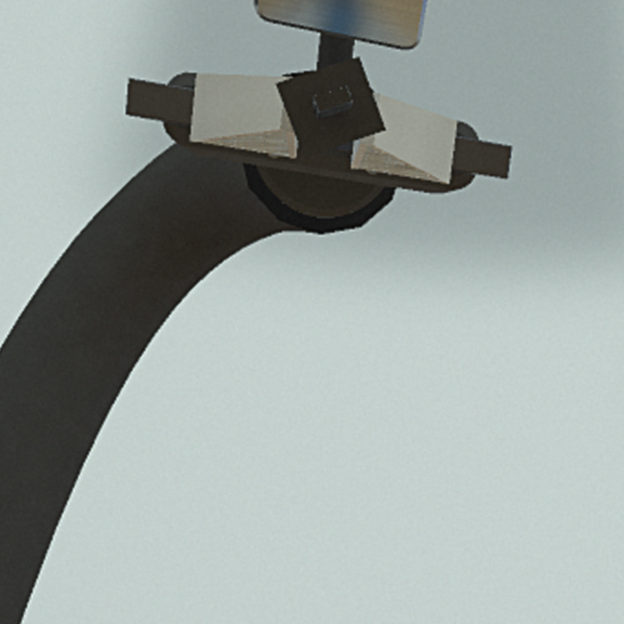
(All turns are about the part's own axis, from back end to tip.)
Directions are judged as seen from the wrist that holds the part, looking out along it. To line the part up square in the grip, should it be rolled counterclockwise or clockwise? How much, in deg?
Counterclockwise, 28°
